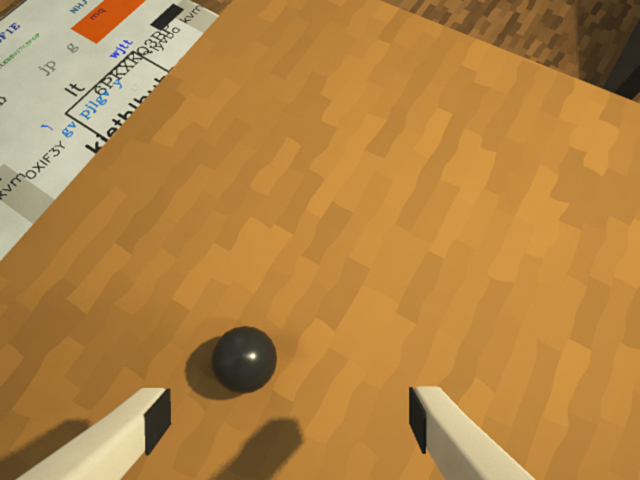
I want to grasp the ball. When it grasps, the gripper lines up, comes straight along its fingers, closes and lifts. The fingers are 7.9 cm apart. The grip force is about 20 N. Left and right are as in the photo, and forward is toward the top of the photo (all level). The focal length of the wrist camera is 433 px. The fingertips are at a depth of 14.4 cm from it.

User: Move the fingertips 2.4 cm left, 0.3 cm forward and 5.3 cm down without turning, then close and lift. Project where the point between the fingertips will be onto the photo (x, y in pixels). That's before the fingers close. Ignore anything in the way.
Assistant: (243, 399)

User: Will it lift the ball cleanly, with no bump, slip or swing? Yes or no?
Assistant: No
